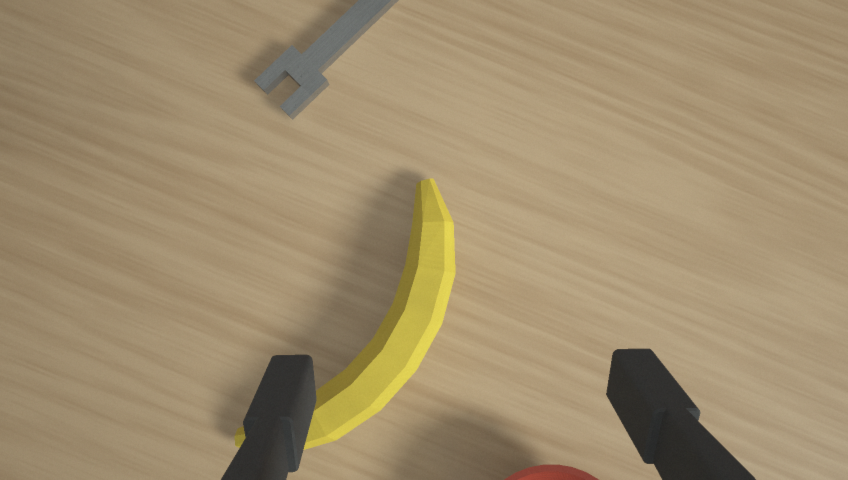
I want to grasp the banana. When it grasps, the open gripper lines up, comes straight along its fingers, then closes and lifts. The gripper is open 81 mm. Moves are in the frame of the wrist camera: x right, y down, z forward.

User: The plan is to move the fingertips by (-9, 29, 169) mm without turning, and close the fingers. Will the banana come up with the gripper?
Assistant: No
